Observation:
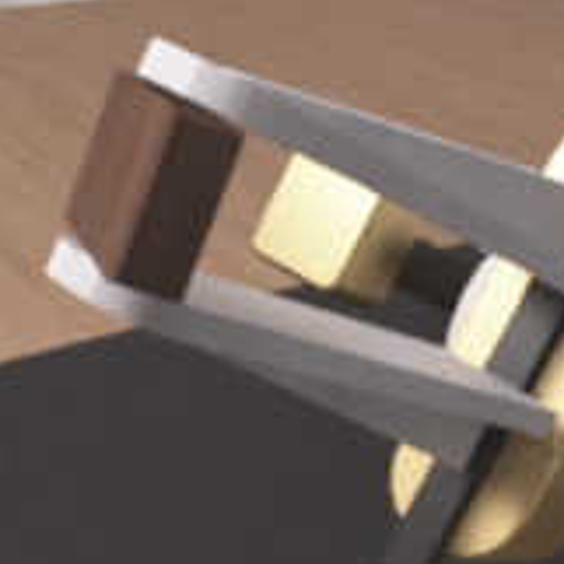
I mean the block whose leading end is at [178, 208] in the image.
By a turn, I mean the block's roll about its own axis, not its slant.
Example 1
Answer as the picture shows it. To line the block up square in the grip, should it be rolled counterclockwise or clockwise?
Clockwise

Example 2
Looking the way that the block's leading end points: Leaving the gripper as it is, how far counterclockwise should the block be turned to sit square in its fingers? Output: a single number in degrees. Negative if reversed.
+6

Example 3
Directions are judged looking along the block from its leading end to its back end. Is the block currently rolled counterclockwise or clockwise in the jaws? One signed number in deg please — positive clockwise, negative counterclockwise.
-6
